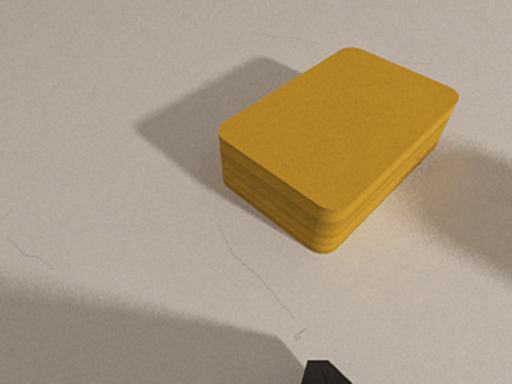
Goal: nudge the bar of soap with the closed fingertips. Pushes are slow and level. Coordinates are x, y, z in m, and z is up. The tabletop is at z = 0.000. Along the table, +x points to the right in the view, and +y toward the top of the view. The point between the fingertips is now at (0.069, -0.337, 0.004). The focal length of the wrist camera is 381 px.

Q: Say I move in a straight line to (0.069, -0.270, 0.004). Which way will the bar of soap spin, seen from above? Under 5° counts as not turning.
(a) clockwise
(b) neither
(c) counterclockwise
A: a
